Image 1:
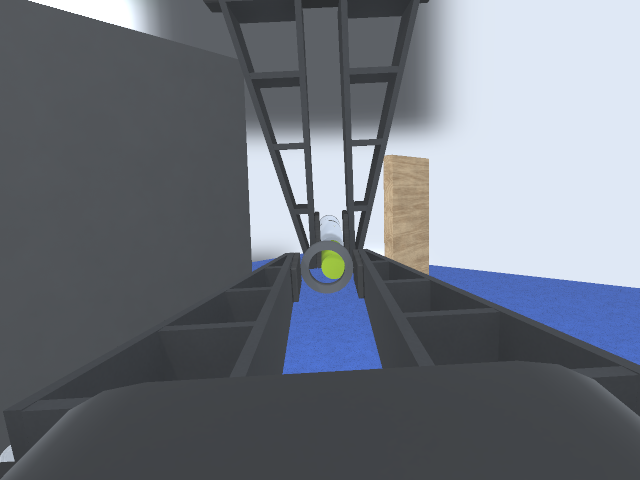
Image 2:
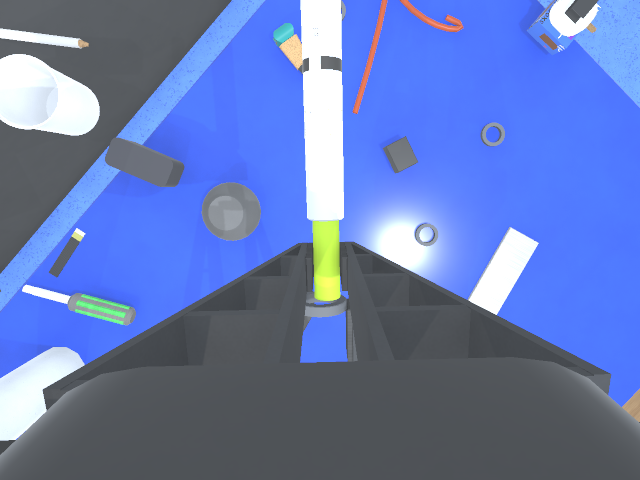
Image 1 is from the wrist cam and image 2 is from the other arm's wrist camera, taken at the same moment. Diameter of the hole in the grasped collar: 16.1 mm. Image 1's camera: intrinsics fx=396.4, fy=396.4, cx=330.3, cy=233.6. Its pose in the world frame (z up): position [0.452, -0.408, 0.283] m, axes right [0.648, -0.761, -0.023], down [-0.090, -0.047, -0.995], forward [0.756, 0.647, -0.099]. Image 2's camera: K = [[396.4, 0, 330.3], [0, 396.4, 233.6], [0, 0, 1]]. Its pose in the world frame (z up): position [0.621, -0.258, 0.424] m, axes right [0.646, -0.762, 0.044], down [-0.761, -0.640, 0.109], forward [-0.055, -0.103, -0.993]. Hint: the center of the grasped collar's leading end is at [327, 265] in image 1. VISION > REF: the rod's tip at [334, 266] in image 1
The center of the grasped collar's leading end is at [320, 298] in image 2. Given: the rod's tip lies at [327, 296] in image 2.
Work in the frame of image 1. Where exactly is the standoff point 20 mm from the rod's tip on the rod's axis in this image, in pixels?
[335, 279]
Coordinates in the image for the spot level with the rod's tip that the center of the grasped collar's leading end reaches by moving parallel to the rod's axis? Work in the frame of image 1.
[326, 265]
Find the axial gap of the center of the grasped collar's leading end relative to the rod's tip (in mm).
1
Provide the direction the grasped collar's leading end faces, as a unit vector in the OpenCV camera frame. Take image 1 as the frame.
[0.00, -0.14, 0.99]
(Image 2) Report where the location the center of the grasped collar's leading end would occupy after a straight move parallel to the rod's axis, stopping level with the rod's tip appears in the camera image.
[320, 297]
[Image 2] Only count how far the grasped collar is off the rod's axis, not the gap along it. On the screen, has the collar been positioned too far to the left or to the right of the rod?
It has been positioned too far to the left.
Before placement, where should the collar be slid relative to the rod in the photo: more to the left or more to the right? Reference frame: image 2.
It should be slid more to the right.
